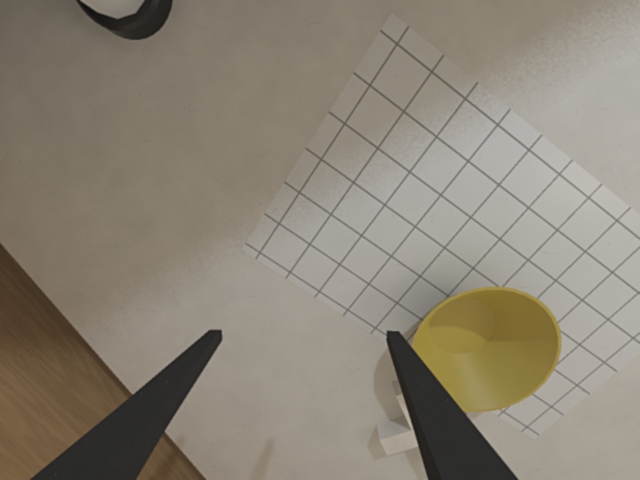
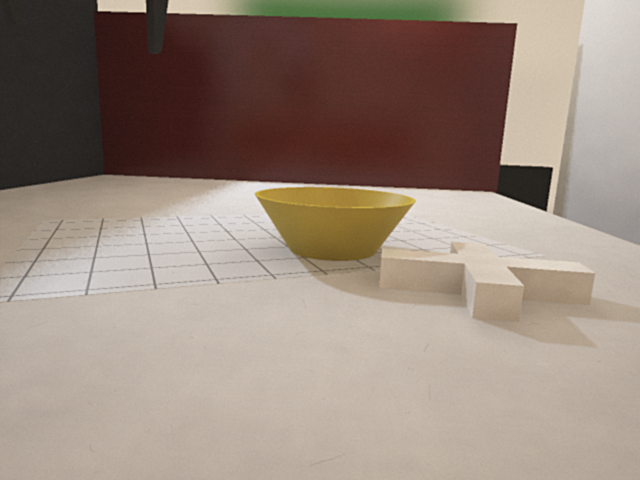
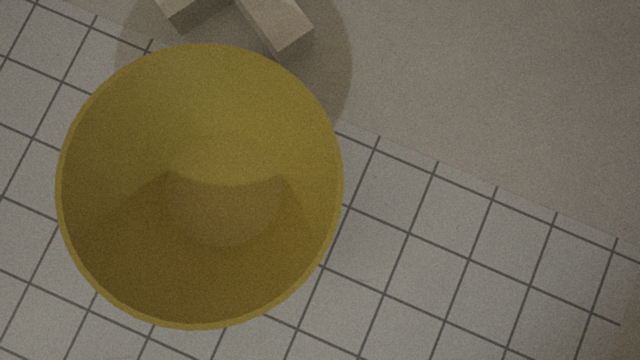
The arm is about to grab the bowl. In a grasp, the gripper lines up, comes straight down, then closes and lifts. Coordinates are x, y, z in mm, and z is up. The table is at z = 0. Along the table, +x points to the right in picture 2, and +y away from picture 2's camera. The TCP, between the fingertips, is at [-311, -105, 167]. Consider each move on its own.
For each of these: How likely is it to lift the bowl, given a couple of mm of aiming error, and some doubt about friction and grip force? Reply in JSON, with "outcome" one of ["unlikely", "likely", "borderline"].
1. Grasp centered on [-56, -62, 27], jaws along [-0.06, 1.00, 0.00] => {"outcome": "unlikely"}
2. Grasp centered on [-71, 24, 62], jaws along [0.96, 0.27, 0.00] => {"outcome": "unlikely"}
